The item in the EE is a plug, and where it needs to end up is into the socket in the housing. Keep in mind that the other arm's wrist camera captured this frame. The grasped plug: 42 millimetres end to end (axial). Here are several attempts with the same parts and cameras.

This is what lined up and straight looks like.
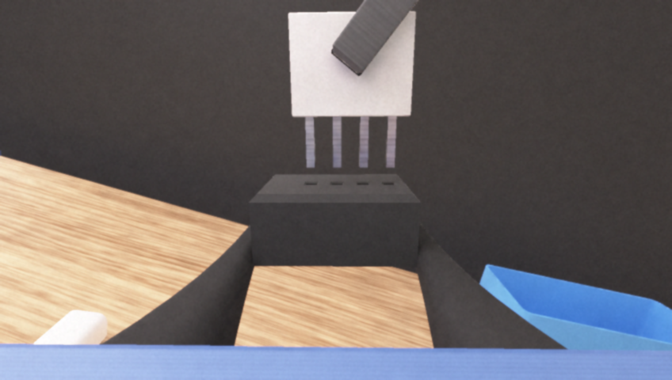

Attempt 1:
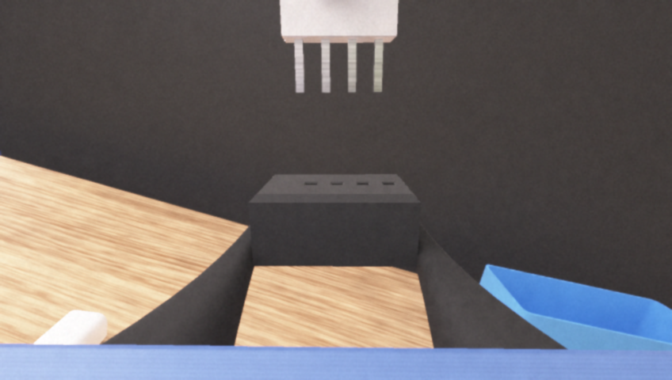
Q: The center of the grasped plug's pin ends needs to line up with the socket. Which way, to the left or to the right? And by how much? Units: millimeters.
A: right, 3.6 mm
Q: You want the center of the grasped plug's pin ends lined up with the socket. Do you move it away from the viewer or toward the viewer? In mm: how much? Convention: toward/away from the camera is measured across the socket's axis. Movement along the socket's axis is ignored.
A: toward, 7.7 mm
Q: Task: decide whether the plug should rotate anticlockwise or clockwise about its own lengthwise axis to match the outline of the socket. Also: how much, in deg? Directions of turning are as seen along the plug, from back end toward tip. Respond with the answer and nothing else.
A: clockwise, 3 degrees
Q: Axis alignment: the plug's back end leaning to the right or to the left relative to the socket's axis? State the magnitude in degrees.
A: 0 degrees
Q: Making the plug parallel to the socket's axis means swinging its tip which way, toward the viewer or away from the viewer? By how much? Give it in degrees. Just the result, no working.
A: 0 degrees

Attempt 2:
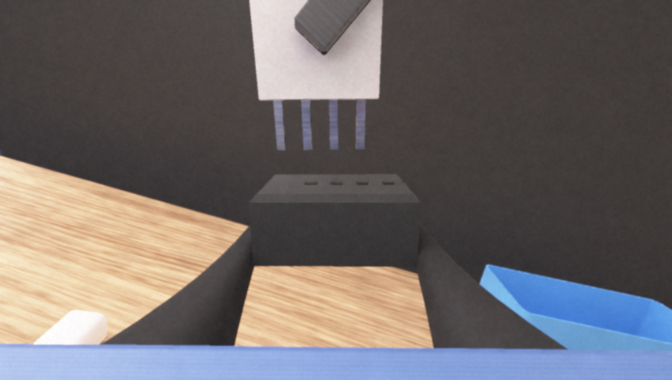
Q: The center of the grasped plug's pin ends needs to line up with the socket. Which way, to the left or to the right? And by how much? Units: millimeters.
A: right, 9.0 mm
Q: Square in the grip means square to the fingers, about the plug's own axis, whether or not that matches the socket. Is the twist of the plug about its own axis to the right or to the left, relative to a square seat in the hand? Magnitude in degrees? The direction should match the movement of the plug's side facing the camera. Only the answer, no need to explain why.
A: right, 1 degree
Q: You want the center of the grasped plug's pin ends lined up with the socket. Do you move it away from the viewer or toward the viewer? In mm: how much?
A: toward, 1.8 mm
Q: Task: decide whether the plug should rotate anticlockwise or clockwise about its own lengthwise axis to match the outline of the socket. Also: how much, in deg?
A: clockwise, 1 degree
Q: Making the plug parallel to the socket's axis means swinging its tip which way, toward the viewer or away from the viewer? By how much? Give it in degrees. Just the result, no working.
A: toward, 8 degrees

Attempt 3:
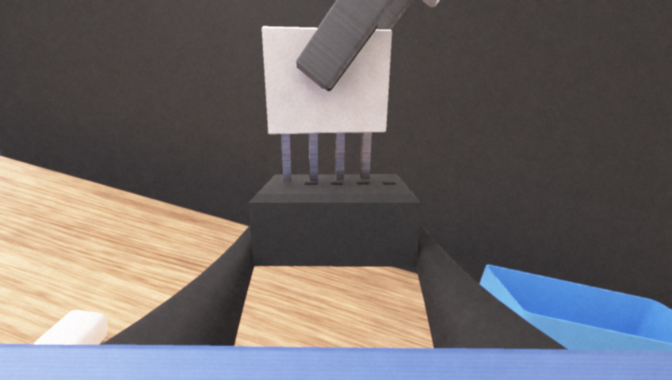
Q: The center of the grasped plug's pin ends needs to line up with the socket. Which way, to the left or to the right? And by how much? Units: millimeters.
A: right, 7.2 mm
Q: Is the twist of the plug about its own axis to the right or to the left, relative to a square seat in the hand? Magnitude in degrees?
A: right, 18 degrees
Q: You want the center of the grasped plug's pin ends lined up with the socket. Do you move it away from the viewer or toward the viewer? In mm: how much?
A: toward, 0.1 mm
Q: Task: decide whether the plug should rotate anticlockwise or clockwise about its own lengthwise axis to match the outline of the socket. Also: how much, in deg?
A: clockwise, 9 degrees
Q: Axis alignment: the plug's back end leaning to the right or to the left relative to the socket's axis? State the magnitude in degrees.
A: right, 1 degree
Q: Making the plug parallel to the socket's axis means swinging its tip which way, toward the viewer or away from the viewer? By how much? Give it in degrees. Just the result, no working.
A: toward, 5 degrees

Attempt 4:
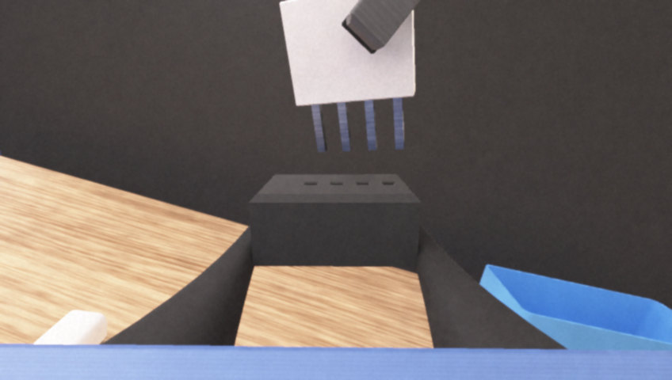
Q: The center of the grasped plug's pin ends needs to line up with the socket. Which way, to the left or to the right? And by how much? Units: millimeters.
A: left, 2.9 mm
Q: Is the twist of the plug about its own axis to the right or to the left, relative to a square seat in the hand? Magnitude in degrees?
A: left, 28 degrees
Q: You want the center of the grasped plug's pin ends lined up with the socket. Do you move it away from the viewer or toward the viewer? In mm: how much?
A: toward, 1.7 mm
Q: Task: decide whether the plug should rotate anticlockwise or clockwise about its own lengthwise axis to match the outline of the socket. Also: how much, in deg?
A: anticlockwise, 15 degrees
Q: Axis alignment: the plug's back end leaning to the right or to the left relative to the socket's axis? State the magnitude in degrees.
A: left, 6 degrees
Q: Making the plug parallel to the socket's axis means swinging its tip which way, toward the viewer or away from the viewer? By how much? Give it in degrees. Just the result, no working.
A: toward, 9 degrees

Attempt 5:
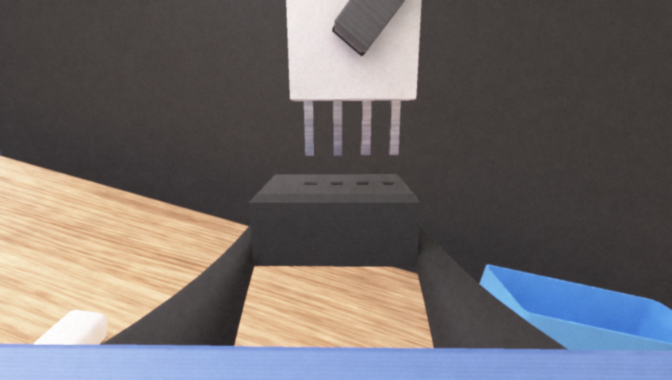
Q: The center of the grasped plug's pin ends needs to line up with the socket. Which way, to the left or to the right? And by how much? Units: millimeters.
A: left, 0.4 mm
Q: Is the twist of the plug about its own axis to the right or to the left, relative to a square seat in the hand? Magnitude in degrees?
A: 0 degrees
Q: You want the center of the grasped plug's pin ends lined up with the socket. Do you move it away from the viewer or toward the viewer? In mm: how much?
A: away, 4.6 mm
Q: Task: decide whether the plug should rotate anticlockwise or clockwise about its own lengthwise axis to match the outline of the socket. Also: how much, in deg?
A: clockwise, 2 degrees
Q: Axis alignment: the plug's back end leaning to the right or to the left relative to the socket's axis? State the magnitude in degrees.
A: 0 degrees
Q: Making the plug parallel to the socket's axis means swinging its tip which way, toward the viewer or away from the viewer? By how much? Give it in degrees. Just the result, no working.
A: 0 degrees

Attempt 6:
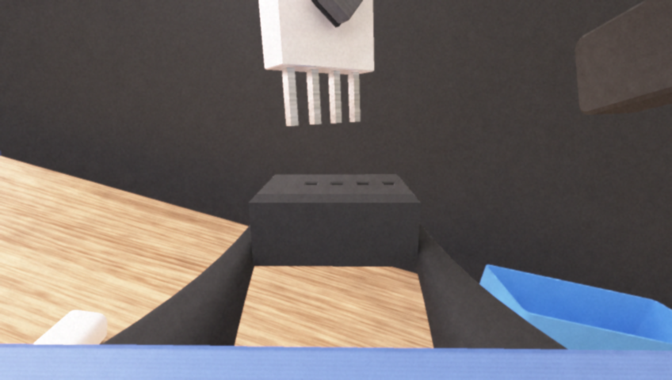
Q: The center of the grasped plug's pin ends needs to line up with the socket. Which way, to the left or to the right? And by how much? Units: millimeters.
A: right, 7.3 mm
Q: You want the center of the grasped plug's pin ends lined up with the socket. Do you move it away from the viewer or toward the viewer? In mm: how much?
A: toward, 1.8 mm
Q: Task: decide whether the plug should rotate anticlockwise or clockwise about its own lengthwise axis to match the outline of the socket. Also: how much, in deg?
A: clockwise, 41 degrees
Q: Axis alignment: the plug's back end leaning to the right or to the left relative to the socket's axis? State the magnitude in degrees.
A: left, 2 degrees
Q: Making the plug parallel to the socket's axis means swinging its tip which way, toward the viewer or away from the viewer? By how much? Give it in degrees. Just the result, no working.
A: away, 2 degrees

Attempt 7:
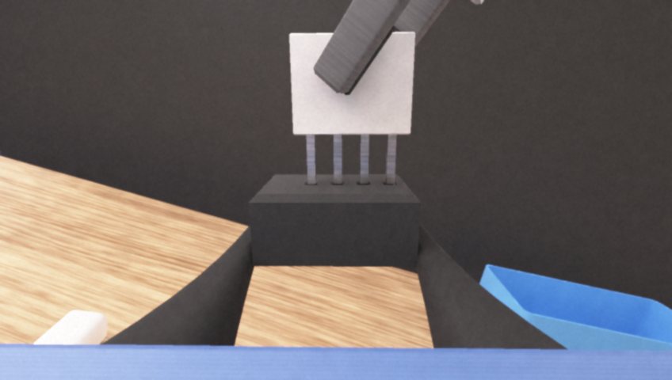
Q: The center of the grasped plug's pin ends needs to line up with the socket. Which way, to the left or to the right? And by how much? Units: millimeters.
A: left, 0.2 mm
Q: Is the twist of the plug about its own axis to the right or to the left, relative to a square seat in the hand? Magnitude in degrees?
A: right, 26 degrees
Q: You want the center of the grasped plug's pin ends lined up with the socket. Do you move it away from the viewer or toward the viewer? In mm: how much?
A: away, 0.2 mm
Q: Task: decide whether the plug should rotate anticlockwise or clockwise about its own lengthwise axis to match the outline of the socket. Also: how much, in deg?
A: 0 degrees
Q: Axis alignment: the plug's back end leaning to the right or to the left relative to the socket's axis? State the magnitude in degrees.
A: 0 degrees
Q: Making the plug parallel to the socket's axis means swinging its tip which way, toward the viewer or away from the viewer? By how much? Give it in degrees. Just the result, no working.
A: 0 degrees
